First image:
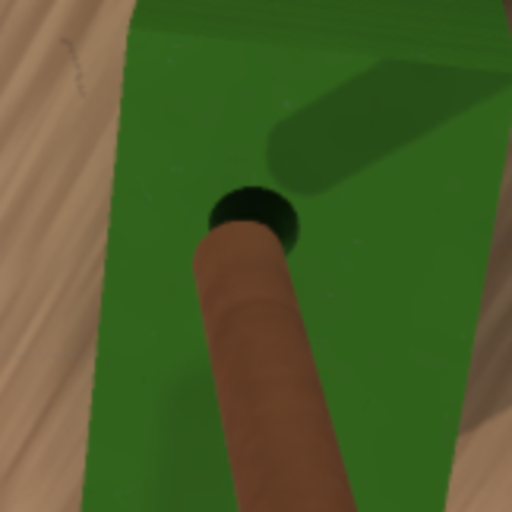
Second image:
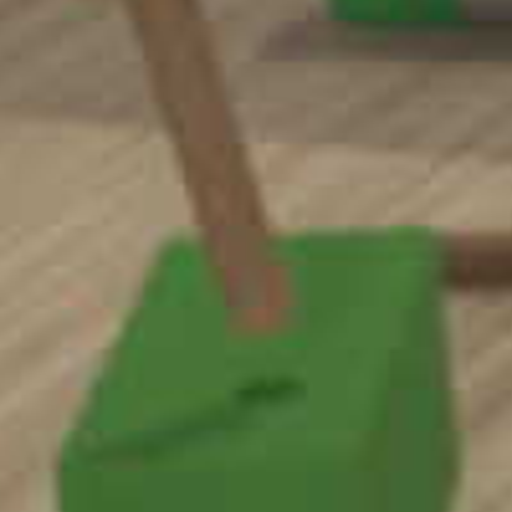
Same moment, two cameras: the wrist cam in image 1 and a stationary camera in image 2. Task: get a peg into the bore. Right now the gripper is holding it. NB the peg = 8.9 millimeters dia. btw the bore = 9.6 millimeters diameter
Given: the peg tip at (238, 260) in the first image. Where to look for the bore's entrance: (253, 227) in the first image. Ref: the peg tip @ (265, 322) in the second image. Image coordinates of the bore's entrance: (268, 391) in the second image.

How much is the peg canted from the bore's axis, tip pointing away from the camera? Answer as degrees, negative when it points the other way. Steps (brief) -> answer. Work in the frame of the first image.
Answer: If it were straight, the peg would be seen about 31° from end-on
It's seen about 33° from end-on
Its back end leans 33 - 31 = 2° farther from the camera, so its tip points closer to the camera
So: -2
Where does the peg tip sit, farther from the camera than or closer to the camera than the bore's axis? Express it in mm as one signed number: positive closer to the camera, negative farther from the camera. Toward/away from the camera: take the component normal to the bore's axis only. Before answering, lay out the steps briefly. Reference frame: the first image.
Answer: The first image: tip at (238, 260), bore at (253, 227)
The second image: tip at (265, 322), bore at (268, 391)
Let g be the gap along the axis, d the offset away from the first image's camera, and s the offset to the right in the first image
s ≈ -1.2 mm
In the first image it looks 3.3 mm out along the axis: 0.49 g + 0.87 d + 0.01 s = 3.3
In the second image it looks 9.0 mm out along the axis: 0.92 g + 0.38 d + 0.07 s = 9.0
Solving: g = 10.8 mm, d = -2.3 mm
So: 2.3
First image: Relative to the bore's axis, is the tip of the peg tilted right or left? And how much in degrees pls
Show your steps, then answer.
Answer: Tip at (238, 260)
30 mm back along its center line: (286, 463)
If it were straight, that would be at (216, 455)
The difference has a component of 70.2 px right
At about 12.36 px/mm, that's 70.2 / 12.36 = 5.7 mm
Its back end leans asin(5.7 / 30) = 11° that way, so its tip points left
So: left, 11°
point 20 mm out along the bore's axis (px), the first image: (243, 336)
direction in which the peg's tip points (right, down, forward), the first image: [-0.19, -0.32, 0.93]
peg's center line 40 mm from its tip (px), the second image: (176, 43)
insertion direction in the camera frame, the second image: [0.08, 0.96, 0.26]
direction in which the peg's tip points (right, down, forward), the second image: [0.26, 0.94, 0.23]
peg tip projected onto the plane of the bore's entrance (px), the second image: (274, 397)
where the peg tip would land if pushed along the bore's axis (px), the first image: (244, 205)
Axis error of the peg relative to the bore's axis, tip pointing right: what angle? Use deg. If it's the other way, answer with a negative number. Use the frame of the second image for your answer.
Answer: 11
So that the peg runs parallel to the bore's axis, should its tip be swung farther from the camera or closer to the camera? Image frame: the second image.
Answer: farther
